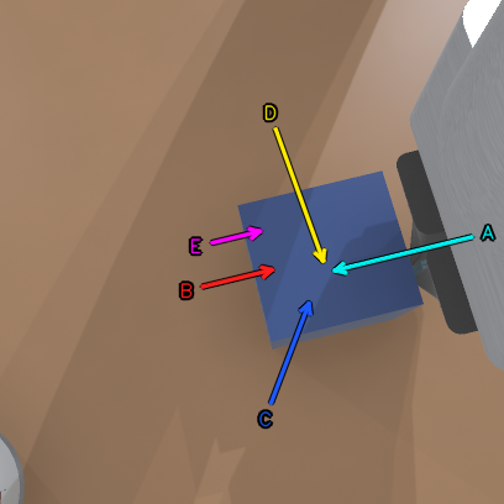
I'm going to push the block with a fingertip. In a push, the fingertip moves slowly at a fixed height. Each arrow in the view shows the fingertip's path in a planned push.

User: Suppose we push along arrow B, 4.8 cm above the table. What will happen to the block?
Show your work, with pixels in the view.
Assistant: The push goes from (202, 286) to (272, 269).
In the view, it goes mostly right.
The center of mass is at (322, 267). Projected to the push's height, it's at (327, 256).
The push's line passes through the center of mass.
Pushing right, through the center of mass, slides it with almost no turn.
Answer: It slides along with almost no turn.
